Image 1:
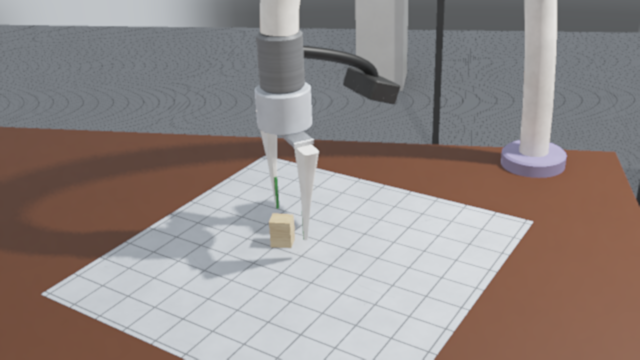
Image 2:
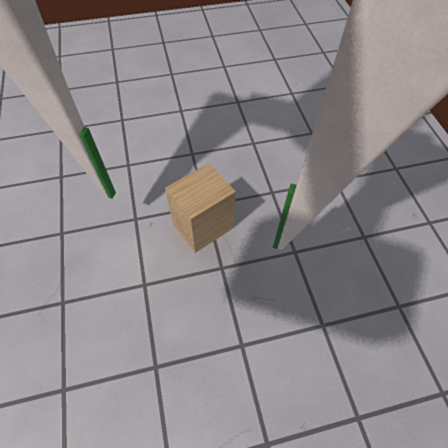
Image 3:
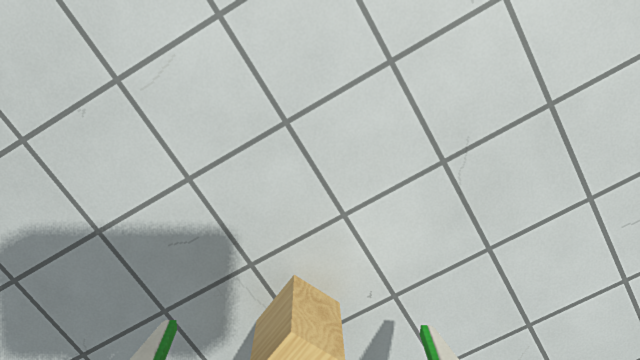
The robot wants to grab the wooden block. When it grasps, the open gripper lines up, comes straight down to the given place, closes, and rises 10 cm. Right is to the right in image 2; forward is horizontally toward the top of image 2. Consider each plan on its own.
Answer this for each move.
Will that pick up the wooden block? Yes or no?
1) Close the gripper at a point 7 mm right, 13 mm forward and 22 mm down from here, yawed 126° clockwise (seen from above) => Yes
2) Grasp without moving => No
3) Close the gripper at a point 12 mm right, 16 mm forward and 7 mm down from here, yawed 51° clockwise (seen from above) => Yes
